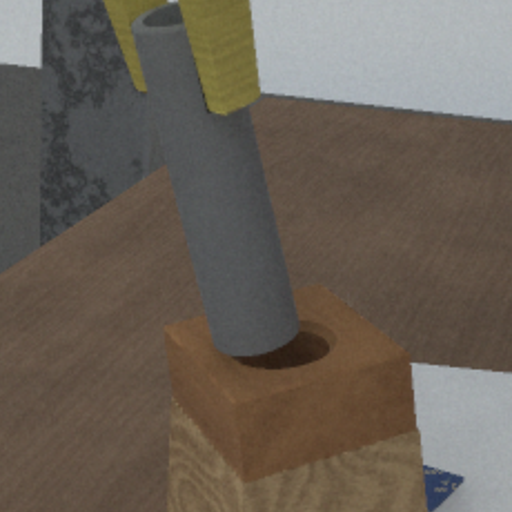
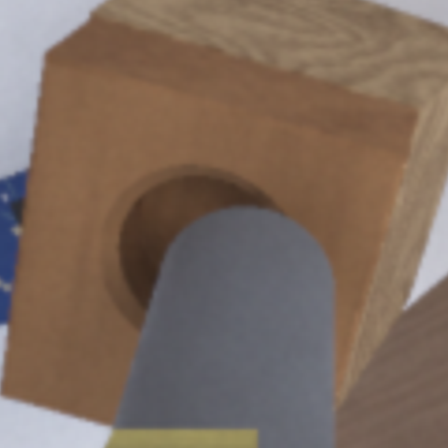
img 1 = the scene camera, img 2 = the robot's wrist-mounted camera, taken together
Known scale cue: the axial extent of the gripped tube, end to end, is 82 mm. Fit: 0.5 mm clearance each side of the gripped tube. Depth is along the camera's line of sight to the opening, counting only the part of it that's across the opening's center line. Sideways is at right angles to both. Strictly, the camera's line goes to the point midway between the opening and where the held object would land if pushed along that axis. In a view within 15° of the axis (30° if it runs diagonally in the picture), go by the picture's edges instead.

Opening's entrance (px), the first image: (282, 343)
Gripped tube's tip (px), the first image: (256, 332)
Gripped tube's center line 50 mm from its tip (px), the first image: (209, 144)
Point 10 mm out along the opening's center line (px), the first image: (278, 306)
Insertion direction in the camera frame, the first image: [0.14, 0.93, 0.33]
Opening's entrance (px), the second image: (200, 265)
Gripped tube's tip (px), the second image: (247, 289)
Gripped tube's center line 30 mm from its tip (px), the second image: (228, 411)
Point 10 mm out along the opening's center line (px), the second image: (182, 297)
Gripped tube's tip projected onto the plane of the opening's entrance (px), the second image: (255, 271)
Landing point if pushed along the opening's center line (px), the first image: (258, 353)
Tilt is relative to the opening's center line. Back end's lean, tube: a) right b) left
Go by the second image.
a
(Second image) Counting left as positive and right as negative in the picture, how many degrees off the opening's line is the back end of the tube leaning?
-6°
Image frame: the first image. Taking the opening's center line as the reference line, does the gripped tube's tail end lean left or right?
Left
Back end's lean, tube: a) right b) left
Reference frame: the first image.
b
